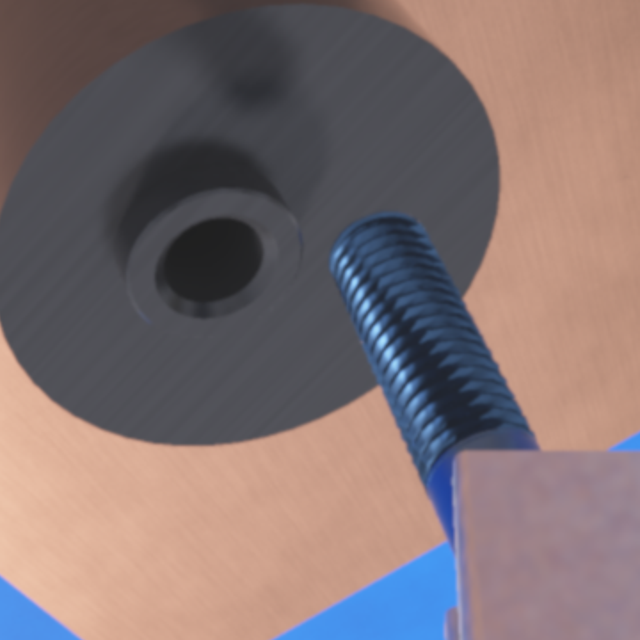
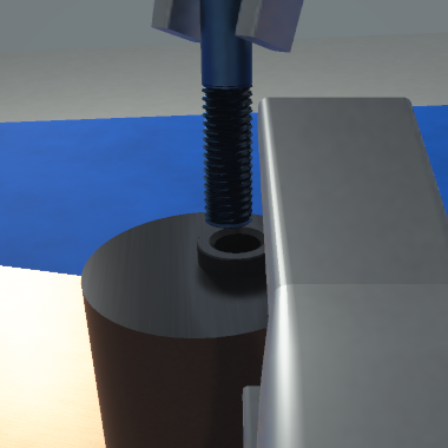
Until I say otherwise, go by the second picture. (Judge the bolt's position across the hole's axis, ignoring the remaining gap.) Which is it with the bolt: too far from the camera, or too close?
Too close to the camera, 17.5 mm.

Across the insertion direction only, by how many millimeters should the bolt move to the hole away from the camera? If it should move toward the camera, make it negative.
+17.5 mm

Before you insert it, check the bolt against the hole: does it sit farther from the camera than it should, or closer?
Closer

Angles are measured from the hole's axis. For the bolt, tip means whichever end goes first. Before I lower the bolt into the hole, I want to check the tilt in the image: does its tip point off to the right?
No

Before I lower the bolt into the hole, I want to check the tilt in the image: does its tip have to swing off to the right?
Yes

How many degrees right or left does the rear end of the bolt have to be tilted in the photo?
2° left.

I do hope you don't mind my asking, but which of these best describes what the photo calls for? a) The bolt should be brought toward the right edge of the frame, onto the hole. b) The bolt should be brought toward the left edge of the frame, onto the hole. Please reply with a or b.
a

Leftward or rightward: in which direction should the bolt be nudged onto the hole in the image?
Rightward

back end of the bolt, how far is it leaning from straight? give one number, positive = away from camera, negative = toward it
+5°

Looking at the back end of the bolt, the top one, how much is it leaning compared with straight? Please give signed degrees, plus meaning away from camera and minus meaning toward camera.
+5°
